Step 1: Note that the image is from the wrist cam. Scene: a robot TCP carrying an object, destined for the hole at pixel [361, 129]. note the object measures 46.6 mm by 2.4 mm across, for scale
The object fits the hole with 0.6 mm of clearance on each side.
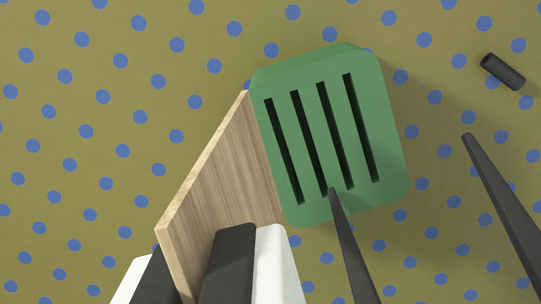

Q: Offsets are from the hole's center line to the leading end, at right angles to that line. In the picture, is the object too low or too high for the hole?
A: It's too low in the picture.
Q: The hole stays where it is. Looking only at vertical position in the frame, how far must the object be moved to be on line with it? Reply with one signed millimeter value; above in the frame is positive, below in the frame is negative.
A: +1.9 mm
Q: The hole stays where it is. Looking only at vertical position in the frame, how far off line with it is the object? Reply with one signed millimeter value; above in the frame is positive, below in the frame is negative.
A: -1.9 mm
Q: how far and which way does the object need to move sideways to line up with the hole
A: 39.7 mm right
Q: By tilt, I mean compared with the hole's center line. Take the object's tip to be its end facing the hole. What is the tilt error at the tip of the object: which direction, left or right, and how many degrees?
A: Right, 5°
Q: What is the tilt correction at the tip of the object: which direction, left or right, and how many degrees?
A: Left, 5°
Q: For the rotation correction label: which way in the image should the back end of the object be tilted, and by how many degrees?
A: Right, 5°
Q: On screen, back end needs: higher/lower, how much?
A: Higher, 4°
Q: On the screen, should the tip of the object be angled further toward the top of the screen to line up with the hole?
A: No
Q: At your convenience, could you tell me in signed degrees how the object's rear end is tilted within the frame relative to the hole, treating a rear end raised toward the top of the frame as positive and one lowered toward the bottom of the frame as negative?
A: -4°
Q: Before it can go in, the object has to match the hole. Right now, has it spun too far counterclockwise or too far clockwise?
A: clockwise
